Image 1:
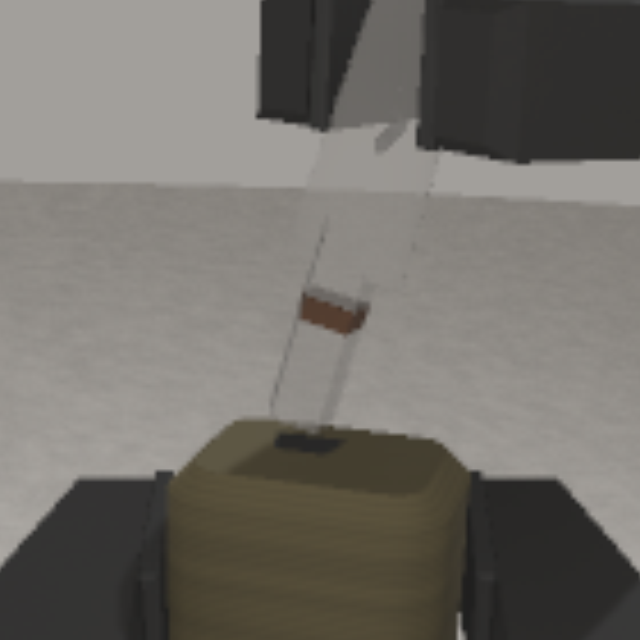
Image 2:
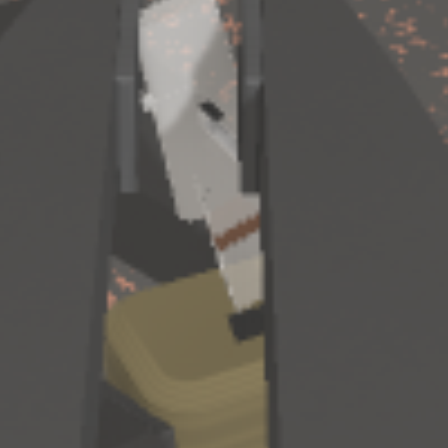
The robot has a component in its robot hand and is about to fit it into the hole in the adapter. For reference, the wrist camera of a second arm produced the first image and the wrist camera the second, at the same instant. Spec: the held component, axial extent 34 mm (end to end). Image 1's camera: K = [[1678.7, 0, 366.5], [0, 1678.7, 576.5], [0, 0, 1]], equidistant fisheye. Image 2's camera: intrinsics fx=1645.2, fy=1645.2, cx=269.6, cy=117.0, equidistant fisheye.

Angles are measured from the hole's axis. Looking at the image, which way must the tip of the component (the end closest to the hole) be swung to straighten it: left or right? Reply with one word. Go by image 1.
right
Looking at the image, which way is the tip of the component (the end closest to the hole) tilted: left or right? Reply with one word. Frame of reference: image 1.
left
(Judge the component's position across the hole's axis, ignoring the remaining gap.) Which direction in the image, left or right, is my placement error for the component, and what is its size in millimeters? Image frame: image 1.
Left, 0.8 mm
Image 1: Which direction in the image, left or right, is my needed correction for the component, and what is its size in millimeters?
Right, 0.8 mm
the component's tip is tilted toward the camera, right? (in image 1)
no
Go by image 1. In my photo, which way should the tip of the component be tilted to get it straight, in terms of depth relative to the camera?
Toward the camera
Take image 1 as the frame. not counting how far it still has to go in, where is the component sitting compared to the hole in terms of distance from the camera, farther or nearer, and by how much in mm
nearer, 1.5 mm
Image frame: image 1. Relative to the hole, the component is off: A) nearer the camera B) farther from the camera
A
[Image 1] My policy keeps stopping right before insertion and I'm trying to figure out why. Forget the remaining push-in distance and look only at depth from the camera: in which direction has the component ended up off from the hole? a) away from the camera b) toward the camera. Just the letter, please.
b
